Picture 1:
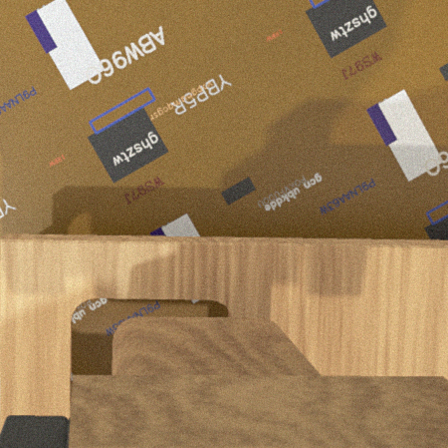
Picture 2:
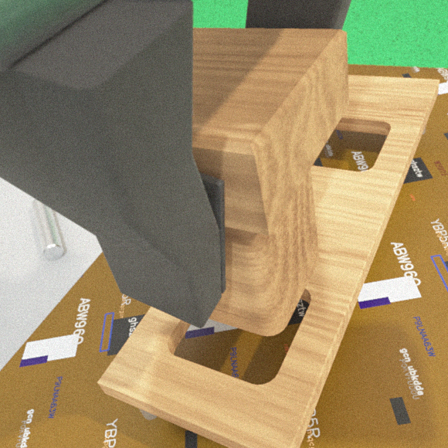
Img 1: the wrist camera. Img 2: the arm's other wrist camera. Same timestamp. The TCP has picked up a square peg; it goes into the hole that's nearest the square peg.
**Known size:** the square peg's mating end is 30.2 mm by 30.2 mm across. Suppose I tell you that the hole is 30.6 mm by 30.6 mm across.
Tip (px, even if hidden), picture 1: [196, 400]
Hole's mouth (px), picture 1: [151, 379]
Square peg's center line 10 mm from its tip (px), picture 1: [207, 427]
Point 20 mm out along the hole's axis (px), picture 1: [160, 431]
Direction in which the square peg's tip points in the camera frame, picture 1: [-0.03, -0.06, 1.00]
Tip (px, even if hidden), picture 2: [248, 278]
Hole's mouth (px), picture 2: [239, 319]
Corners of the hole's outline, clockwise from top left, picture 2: [216, 264], [316, 290], [270, 390], [160, 350]
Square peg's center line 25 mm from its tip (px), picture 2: [231, 204]
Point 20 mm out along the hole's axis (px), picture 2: [224, 268]
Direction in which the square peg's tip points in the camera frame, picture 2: [0.18, 0.75, 0.64]
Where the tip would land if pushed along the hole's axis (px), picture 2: [253, 298]
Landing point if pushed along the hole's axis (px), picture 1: [191, 381]
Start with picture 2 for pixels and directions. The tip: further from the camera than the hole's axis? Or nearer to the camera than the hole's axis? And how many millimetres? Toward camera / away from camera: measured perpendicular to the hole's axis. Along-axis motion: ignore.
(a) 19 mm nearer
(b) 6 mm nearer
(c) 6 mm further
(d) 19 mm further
c
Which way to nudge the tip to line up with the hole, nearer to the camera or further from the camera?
Nearer
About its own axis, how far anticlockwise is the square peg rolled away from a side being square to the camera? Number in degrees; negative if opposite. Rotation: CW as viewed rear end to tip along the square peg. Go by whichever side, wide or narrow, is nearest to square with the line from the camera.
-36
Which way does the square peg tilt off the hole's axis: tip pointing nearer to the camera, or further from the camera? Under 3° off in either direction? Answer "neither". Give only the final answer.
neither
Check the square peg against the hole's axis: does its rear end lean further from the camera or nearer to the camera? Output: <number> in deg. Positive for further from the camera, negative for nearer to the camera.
1
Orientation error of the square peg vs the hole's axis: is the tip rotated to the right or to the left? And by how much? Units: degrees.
1° left
